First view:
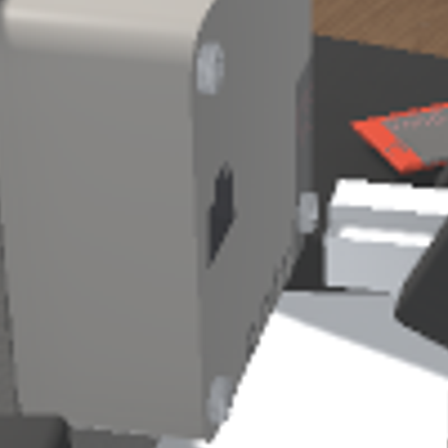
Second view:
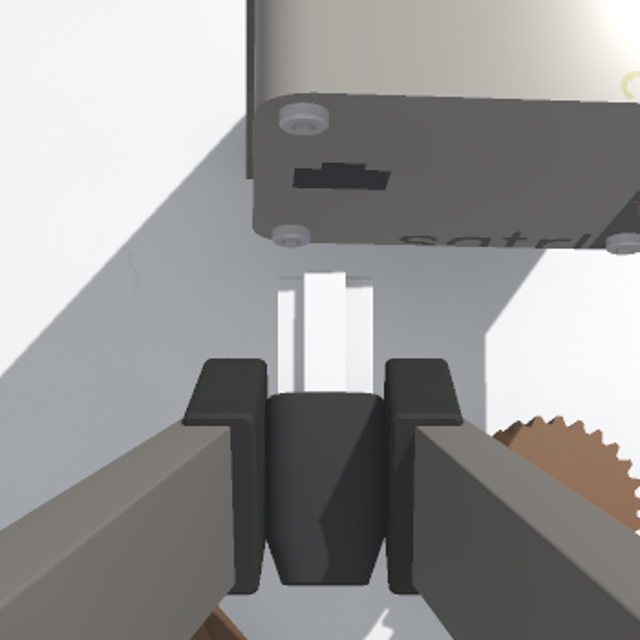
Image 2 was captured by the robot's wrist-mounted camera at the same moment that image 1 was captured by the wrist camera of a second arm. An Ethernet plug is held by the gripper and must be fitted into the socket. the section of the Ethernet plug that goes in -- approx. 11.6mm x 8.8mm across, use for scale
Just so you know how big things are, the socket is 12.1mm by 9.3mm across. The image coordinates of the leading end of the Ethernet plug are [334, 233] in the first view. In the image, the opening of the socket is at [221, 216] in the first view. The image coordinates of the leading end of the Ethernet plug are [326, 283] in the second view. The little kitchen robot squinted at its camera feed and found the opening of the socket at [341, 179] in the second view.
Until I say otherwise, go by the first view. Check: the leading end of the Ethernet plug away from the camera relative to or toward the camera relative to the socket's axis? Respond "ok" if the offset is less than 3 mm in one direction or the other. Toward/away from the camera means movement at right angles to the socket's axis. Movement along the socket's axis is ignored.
ok

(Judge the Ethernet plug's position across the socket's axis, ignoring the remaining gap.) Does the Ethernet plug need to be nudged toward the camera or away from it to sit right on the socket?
Away from it

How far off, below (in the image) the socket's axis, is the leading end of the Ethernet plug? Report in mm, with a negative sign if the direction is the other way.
+1
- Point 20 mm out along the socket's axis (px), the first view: [390, 233]
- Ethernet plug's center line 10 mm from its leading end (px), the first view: [420, 241]
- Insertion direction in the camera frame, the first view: [-0.98, -0.13, 0.17]
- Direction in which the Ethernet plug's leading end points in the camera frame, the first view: [-0.98, -0.13, 0.17]
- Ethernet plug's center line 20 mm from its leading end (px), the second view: [325, 441]
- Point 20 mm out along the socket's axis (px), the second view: [341, 332]
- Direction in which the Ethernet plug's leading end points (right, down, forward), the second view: [0.00, -0.99, 0.14]
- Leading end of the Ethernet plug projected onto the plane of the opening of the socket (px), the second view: [326, 177]
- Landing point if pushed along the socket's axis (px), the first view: [217, 220]

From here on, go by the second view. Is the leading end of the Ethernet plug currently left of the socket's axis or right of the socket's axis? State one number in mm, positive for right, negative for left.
-2
